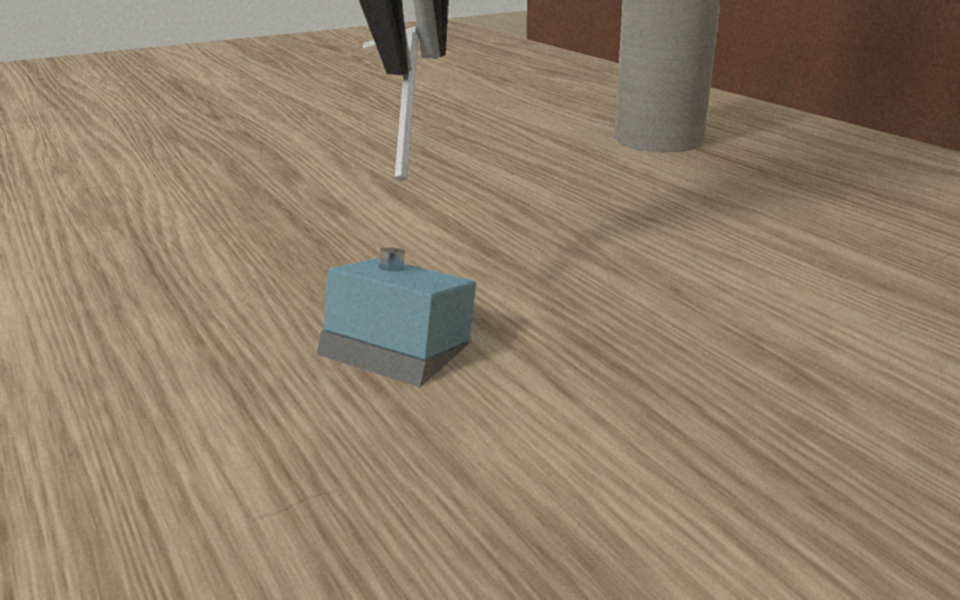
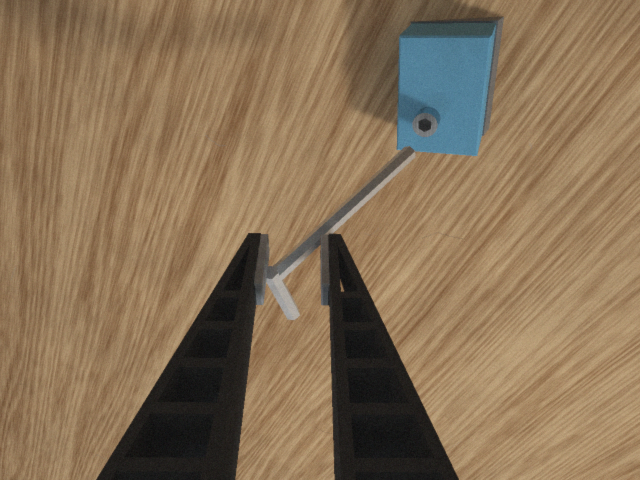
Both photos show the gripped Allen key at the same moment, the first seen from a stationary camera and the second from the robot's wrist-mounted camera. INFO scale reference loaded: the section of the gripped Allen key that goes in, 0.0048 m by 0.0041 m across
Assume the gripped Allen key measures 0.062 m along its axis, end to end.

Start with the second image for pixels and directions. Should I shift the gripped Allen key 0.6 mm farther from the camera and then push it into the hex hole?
No. Tilt the gripped Allen key's rear end 18° right and 30° closer to the camera, pivoting on its tip. Twist it 2° counterclockwise, as seen from its rear end. Then make that move, and slide it straight in.
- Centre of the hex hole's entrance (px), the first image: [392, 250]
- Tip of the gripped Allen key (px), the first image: [401, 179]
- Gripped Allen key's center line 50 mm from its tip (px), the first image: [410, 56]
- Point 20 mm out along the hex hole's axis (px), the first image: [398, 193]
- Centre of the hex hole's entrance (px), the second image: [424, 125]
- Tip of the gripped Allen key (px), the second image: [410, 151]
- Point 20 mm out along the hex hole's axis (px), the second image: [413, 146]
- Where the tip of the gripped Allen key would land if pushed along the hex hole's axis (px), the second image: [424, 123]
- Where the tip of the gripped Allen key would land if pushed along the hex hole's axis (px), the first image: [394, 250]
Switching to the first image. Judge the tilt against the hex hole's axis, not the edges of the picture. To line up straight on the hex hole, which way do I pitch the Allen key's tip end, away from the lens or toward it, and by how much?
Away from the lens, 34°
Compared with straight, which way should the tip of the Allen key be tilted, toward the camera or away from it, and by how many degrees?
Away from the camera, 34°
